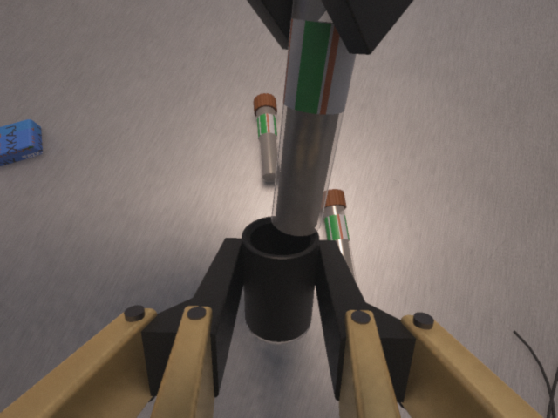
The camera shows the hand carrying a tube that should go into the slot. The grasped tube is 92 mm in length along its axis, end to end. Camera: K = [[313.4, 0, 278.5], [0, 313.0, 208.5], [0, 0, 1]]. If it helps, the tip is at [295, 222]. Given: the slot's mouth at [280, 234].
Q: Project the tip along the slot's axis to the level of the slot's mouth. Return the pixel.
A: [295, 226]
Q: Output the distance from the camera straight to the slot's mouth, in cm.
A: 11.9 cm
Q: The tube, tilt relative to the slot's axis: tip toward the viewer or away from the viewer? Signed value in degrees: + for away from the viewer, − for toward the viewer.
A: 3.7
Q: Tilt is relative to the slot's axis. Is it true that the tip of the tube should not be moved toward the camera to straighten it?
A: No
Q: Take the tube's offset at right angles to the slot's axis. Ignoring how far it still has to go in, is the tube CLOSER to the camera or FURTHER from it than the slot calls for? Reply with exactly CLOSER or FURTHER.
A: FURTHER
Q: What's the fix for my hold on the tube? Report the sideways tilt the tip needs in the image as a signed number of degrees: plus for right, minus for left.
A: 4.5°
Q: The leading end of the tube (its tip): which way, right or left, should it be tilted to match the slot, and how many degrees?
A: Right, 4.5°
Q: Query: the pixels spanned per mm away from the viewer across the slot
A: 1.4
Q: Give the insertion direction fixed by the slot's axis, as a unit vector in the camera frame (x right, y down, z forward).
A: [-0.02, 0.88, 0.48]
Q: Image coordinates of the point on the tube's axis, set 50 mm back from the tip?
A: [316, 90]
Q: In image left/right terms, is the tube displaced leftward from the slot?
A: No
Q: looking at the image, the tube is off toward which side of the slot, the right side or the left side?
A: the right side
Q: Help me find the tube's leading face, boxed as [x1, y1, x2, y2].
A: [273, 210, 318, 236]
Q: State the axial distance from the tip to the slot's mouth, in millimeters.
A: 1.5 mm
